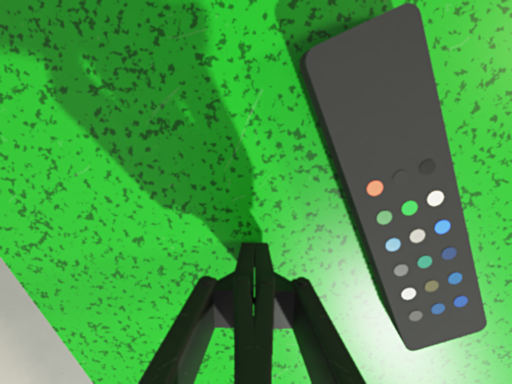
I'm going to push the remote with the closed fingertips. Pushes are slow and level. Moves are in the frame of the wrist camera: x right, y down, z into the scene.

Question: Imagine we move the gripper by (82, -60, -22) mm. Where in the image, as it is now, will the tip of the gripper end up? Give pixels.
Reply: (427, 144)

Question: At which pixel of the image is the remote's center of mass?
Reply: (402, 207)

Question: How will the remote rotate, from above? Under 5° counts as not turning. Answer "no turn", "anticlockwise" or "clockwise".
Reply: clockwise
